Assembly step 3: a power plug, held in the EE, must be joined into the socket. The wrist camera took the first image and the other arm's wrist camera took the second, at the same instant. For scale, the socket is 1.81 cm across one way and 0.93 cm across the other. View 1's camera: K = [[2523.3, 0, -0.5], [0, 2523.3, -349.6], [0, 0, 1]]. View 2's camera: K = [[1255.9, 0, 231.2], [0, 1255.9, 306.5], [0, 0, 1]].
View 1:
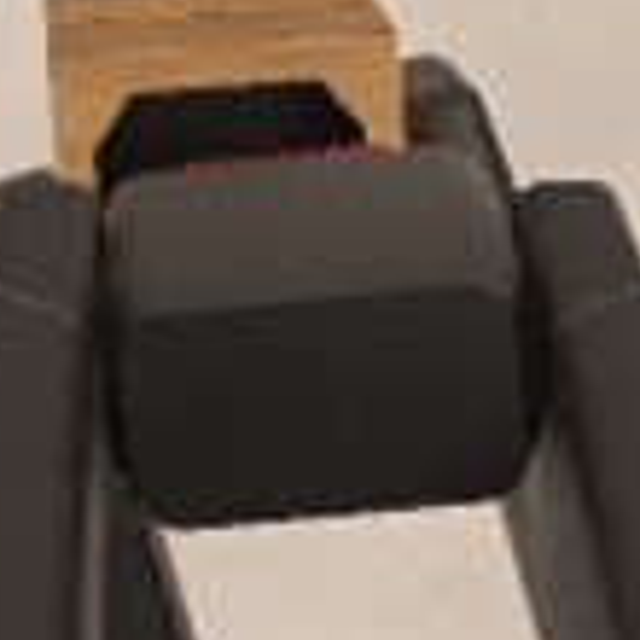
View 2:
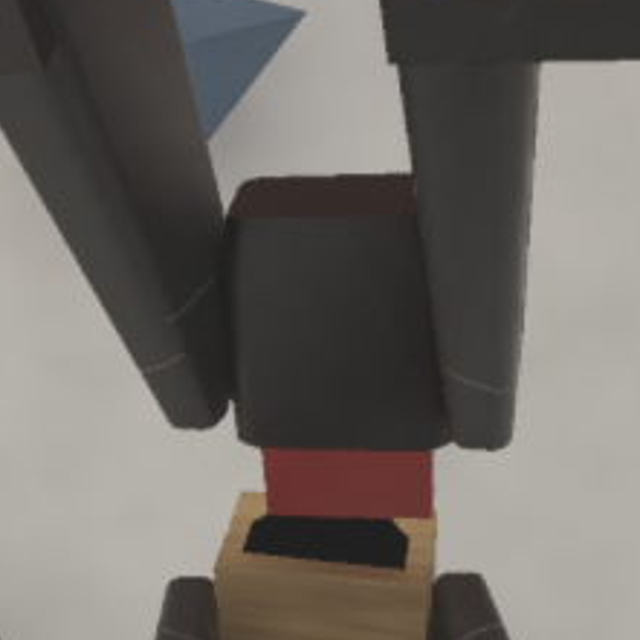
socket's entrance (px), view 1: (230, 154)
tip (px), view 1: (293, 218)
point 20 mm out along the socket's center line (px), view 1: (257, 242)
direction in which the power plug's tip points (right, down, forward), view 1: [0.07, -0.05, 1.00]
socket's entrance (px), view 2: (328, 535)
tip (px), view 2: (353, 495)
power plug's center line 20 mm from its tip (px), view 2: (342, 330)
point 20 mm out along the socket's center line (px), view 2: (326, 383)
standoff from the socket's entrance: 7.6 mm
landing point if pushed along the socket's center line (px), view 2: (353, 551)
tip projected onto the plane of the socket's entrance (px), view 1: (281, 186)
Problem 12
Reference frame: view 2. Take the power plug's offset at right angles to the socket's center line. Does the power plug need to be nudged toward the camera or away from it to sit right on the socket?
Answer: Away from it
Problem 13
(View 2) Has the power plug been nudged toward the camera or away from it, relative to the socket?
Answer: Toward it
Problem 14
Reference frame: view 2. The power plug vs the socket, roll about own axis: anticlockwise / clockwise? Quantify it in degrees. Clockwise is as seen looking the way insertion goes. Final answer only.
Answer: 2° anticlockwise
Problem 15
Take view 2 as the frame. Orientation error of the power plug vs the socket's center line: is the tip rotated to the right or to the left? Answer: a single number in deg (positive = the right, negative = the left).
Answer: 3
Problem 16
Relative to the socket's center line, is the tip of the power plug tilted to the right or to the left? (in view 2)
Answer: right
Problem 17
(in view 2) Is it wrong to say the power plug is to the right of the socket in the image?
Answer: No
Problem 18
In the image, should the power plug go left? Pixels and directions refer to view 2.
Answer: Yes
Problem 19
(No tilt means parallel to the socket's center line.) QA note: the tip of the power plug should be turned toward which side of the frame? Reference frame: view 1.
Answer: Left
